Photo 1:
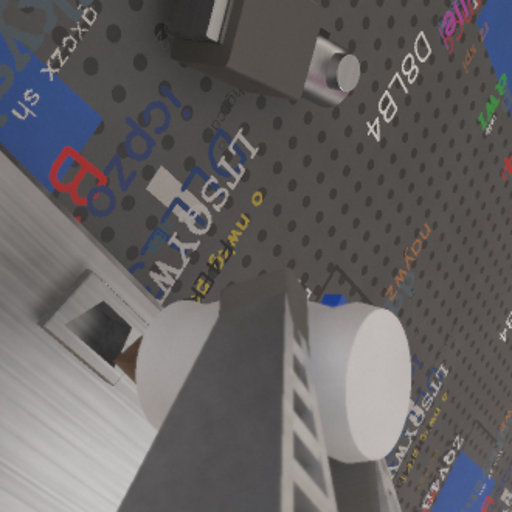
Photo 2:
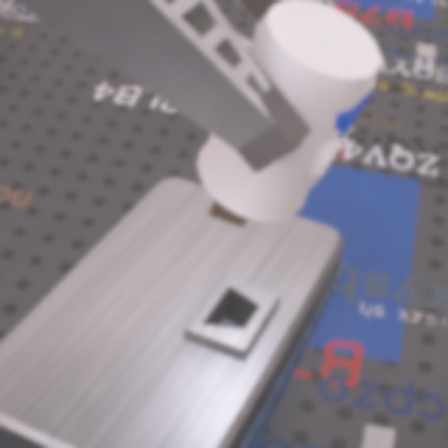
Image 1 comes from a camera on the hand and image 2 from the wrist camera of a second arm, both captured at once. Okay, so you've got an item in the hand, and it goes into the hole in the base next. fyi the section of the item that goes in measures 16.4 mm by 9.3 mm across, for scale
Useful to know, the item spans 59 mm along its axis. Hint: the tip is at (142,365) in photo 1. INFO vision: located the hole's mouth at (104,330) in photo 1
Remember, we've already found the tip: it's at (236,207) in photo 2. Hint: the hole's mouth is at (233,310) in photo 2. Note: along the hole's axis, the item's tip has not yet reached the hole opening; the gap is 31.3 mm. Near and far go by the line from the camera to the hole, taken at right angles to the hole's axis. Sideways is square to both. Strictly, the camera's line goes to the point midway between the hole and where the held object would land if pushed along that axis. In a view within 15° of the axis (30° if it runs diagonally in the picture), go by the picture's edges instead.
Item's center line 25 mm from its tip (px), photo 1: (232,372)
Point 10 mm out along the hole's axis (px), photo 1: (122,339)
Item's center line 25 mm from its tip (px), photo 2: (270,142)
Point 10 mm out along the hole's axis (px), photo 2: (237,283)
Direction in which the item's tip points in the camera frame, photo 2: [-0.32, 0.64, 0.70]
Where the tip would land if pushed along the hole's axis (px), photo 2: (225,298)
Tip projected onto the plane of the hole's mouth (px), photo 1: (82,334)
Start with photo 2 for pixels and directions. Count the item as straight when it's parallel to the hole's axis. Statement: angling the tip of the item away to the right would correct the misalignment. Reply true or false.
true
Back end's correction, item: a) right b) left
b
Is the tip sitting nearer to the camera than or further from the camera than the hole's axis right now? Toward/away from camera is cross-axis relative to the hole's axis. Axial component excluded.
Further
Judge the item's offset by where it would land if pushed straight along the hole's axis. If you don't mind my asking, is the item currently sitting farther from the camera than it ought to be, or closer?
farther
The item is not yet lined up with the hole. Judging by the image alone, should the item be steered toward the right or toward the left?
Toward the right
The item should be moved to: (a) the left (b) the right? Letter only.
b
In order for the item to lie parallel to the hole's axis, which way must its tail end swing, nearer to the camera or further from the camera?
Further
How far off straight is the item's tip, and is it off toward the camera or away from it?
12°, away from the camera
